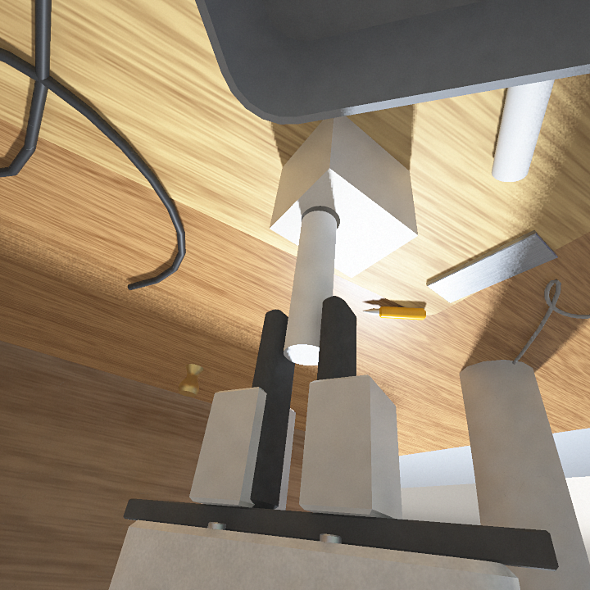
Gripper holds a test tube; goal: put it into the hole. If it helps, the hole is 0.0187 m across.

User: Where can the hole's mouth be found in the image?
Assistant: (320, 221)
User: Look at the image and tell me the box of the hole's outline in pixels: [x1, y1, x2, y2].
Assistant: [301, 205, 340, 235]
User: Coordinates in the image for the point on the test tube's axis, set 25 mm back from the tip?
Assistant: (315, 263)
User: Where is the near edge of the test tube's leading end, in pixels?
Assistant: (320, 210)
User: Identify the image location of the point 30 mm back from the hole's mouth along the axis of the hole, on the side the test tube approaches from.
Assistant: (316, 269)
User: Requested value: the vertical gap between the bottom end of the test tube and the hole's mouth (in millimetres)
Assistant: 2
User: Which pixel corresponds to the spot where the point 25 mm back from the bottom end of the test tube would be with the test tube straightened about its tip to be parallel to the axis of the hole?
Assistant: (315, 263)
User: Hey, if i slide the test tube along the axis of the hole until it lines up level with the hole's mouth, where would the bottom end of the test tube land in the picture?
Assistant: (319, 219)
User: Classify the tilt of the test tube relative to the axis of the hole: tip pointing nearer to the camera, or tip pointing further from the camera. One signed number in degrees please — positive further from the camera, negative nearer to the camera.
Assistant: 0
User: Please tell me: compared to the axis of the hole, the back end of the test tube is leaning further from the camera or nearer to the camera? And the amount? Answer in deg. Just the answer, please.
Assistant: 0°
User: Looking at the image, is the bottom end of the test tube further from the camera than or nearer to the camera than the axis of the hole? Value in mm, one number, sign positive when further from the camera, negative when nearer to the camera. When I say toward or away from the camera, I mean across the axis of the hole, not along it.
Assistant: -1
